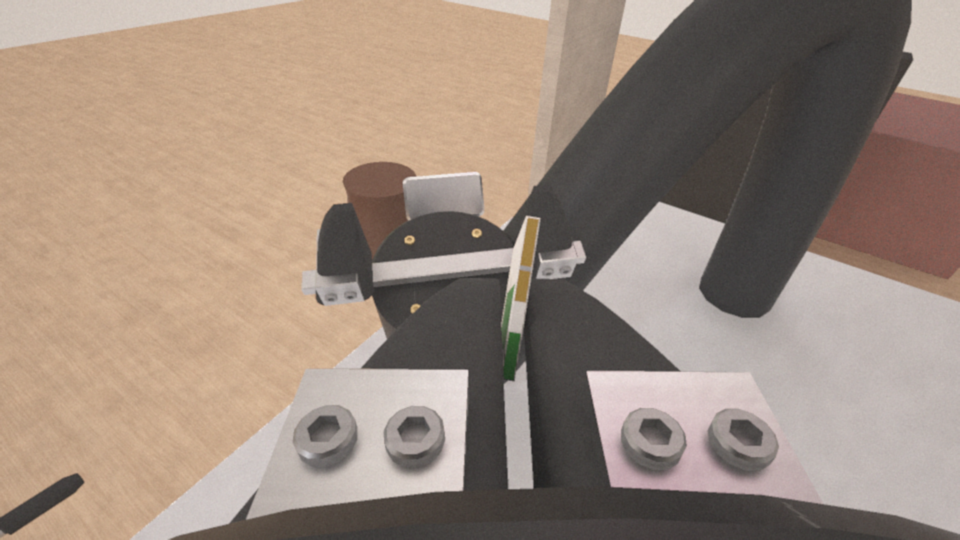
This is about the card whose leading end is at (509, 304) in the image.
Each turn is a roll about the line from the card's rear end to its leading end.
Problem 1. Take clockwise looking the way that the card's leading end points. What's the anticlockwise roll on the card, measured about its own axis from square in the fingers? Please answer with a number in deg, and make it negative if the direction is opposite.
-9.0

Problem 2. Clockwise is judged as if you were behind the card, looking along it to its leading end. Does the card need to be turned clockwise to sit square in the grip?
No
